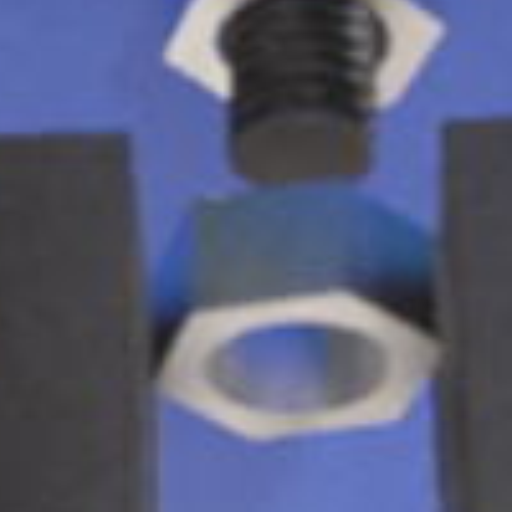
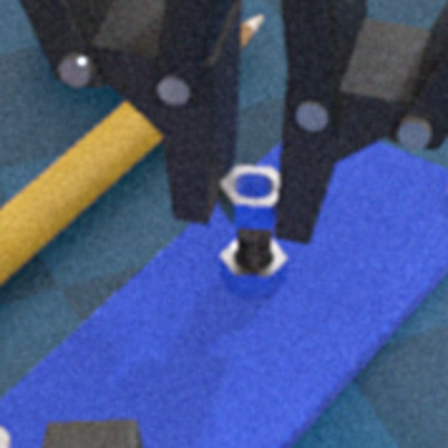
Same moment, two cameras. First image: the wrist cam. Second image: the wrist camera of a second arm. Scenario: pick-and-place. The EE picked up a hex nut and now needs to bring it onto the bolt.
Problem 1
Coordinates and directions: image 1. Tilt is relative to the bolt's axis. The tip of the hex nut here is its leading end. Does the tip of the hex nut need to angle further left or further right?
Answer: Further right
